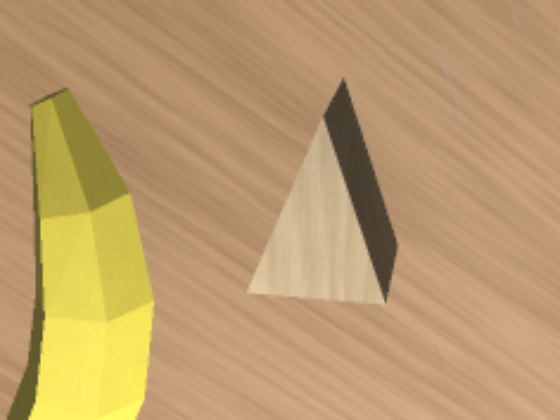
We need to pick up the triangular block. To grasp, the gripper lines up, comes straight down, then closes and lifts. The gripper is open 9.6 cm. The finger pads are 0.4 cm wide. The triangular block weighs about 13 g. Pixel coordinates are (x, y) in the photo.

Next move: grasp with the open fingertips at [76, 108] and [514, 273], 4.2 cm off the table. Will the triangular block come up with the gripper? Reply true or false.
false
